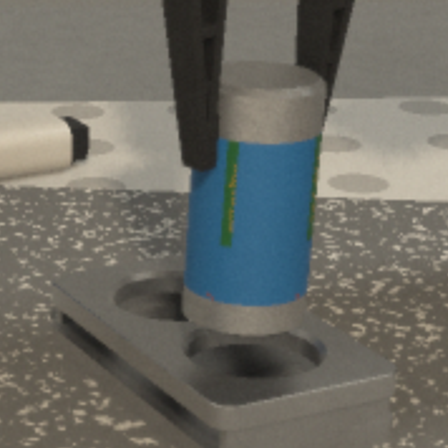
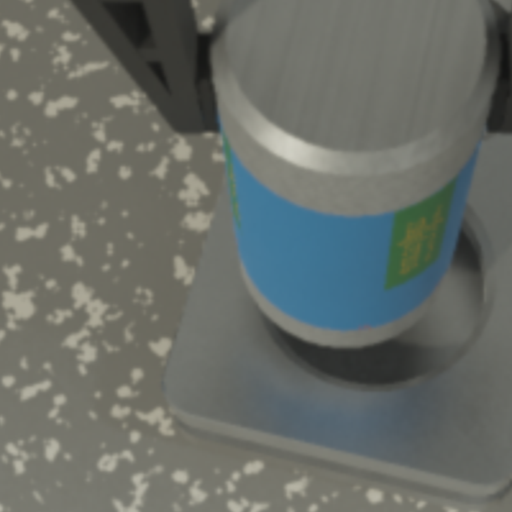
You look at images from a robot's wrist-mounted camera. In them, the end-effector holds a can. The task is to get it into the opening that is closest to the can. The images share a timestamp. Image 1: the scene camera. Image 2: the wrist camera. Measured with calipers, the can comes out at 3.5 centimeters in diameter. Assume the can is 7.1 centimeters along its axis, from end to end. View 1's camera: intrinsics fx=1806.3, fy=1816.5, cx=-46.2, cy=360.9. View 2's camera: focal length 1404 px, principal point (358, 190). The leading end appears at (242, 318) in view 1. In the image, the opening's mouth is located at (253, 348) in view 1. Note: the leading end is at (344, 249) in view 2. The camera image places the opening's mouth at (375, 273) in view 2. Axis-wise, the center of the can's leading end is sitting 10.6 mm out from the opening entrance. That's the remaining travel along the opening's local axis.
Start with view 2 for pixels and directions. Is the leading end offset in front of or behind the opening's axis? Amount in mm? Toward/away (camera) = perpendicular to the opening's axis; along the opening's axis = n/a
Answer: behind, 0.3 mm

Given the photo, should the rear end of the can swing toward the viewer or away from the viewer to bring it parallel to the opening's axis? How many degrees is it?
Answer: 0°

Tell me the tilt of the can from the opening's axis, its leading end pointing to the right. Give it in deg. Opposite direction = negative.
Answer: -2
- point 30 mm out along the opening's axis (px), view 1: (259, 251)
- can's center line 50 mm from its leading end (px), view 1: (256, 150)
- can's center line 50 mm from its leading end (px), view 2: (352, 114)
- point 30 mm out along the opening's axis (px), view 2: (377, 205)
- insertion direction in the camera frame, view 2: [0.00, 0.40, 0.92]
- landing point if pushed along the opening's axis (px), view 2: (345, 271)
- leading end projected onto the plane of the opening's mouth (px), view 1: (240, 352)

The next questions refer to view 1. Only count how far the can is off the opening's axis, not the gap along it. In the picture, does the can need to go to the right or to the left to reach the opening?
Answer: It needs to go to the right.

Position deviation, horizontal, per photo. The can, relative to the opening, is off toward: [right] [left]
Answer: Left

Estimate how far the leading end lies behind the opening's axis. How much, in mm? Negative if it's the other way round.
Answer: -3.5

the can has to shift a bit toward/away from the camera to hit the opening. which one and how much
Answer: away, 3.5 mm

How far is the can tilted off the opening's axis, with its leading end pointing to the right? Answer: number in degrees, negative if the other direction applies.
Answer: -1
